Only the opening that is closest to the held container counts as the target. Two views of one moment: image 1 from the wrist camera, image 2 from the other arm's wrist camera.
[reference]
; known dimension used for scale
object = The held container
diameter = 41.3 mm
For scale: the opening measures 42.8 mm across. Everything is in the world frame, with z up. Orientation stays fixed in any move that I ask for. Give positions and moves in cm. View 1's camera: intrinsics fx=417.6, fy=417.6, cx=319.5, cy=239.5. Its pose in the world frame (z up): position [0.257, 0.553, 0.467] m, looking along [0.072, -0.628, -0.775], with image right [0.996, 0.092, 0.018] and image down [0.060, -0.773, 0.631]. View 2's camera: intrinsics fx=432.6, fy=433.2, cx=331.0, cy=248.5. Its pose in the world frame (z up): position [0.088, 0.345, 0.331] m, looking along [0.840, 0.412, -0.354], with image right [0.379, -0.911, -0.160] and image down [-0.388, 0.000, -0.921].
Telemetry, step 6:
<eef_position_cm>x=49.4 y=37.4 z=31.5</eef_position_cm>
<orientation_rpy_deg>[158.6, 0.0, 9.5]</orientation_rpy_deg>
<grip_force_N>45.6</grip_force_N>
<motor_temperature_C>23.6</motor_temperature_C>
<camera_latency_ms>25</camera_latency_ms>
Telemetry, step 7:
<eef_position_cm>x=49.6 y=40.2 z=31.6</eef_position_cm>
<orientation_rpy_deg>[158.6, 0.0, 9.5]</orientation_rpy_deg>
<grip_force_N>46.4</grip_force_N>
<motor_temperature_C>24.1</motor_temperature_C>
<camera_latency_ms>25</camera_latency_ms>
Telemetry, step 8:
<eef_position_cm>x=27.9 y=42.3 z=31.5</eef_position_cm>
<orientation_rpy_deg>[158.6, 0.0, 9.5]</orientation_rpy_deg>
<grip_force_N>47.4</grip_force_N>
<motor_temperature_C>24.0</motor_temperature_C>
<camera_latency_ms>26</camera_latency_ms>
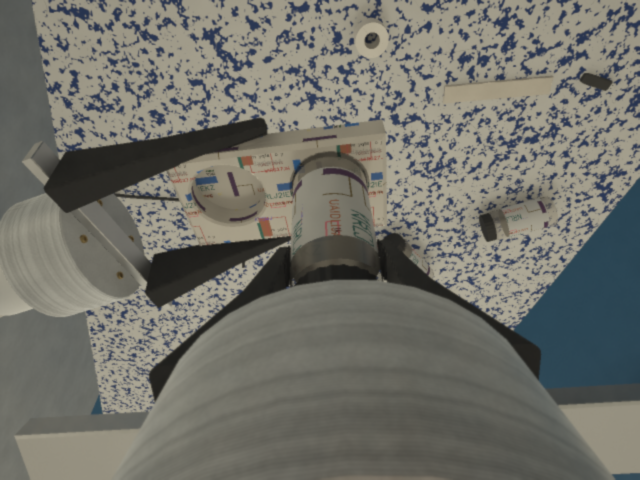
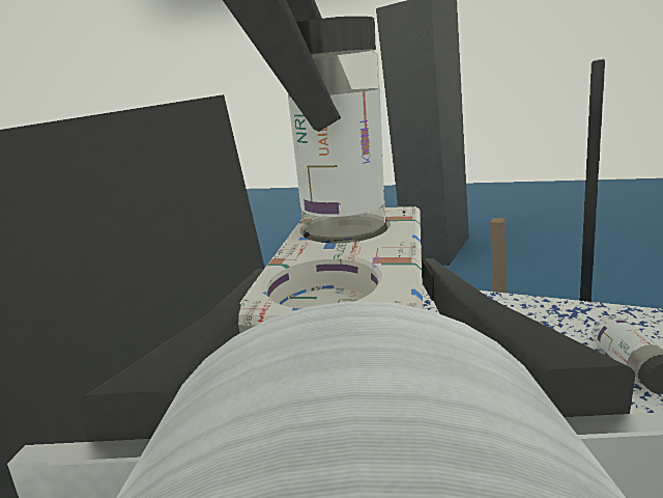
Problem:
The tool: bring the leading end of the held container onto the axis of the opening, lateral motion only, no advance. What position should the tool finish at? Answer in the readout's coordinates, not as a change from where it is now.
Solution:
x=27.9 y=42.3 z=31.5
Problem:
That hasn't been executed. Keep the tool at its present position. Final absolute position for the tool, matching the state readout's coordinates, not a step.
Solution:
x=27.9 y=42.3 z=31.5
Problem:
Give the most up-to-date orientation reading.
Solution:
[158.6, 0.0, 9.5]
